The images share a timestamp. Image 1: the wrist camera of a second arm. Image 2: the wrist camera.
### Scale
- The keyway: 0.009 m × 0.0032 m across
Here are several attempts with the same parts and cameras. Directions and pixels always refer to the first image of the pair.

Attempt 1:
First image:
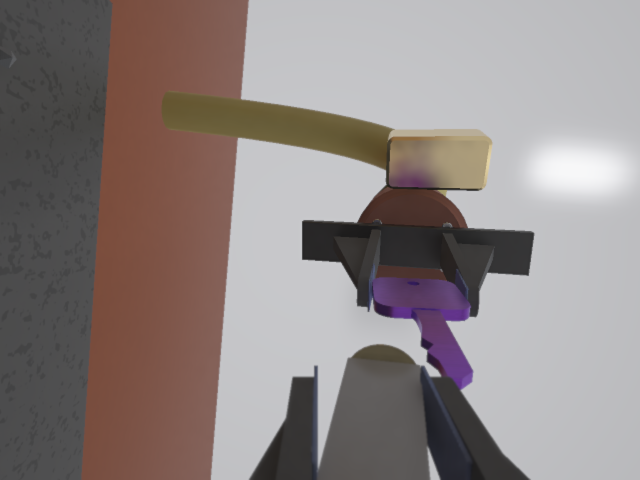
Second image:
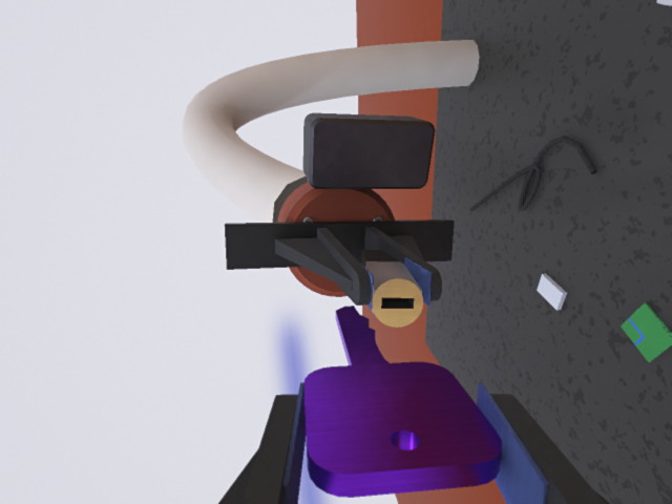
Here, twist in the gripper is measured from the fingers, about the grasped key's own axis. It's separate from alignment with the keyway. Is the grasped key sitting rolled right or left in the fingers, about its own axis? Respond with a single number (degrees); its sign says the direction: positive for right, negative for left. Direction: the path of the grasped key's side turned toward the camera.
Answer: 0.0
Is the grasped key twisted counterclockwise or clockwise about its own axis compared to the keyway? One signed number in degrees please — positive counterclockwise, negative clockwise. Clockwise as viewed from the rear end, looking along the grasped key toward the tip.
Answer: +0.9
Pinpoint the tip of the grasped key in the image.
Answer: (455, 383)
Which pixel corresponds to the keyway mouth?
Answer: (382, 379)
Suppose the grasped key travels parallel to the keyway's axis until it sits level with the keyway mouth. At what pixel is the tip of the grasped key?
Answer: (457, 392)

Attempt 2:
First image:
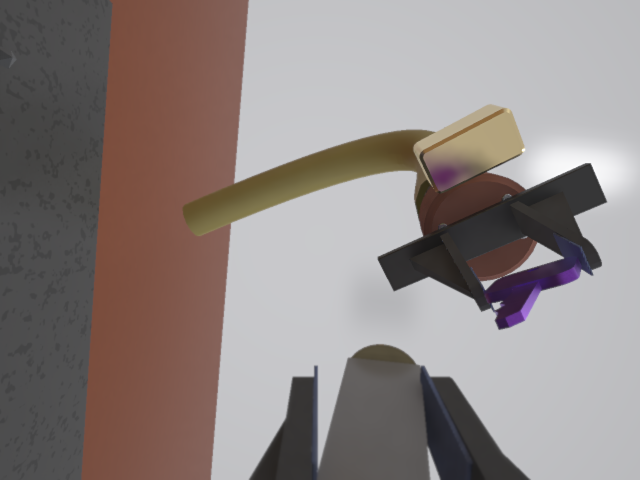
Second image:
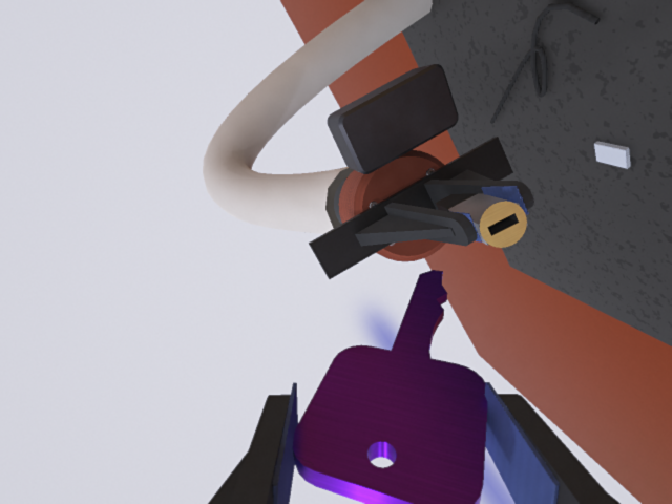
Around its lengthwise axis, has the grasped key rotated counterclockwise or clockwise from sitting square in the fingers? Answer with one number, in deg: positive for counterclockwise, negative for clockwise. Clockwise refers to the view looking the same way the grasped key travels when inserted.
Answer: +2.6
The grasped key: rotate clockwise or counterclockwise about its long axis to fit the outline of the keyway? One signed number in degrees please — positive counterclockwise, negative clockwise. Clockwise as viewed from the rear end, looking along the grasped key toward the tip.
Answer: +28.0
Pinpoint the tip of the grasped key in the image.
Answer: (502, 323)
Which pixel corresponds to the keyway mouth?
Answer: (382, 379)
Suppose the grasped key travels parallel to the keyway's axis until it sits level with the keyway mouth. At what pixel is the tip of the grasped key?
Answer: (534, 377)
